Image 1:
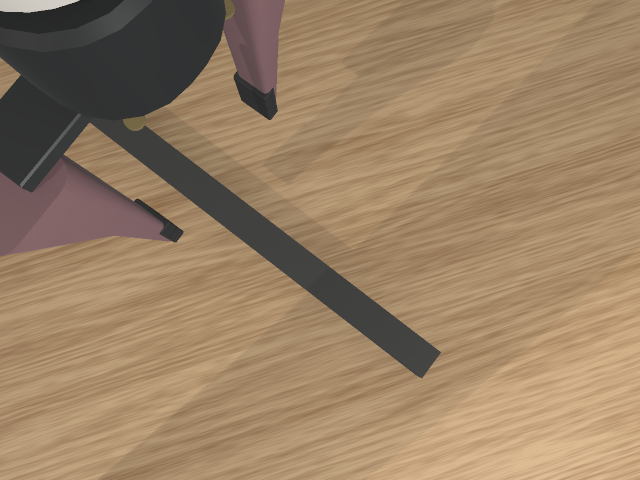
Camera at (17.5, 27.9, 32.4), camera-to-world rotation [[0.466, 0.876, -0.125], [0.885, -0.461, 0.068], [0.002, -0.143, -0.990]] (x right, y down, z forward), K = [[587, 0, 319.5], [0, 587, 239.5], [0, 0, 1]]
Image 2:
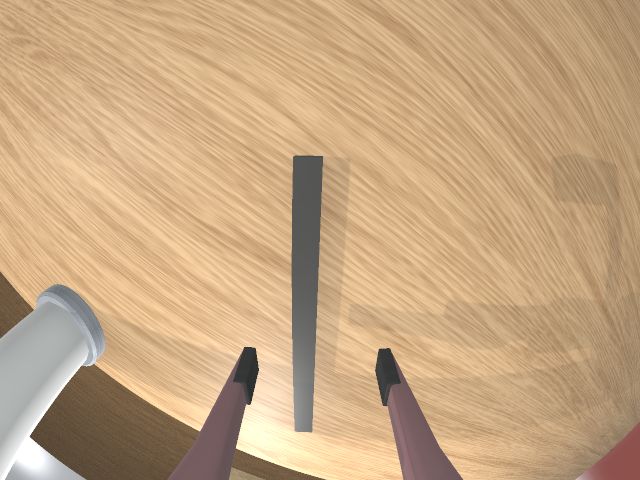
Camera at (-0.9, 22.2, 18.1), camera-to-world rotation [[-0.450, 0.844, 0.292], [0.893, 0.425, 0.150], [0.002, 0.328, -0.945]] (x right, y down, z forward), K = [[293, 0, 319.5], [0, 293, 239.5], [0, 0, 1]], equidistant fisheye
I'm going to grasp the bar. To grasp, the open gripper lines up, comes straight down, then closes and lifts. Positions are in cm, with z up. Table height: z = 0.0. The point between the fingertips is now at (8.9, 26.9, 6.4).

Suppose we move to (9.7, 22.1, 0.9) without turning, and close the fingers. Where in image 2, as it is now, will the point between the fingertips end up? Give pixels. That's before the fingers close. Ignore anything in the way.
(247, 287)

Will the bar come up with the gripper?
No

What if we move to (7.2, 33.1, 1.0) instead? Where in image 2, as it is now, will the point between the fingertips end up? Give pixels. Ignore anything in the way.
(403, 321)

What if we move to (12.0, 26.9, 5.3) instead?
(295, 381)

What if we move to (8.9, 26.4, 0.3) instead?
(310, 300)

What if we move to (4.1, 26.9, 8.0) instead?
(368, 310)
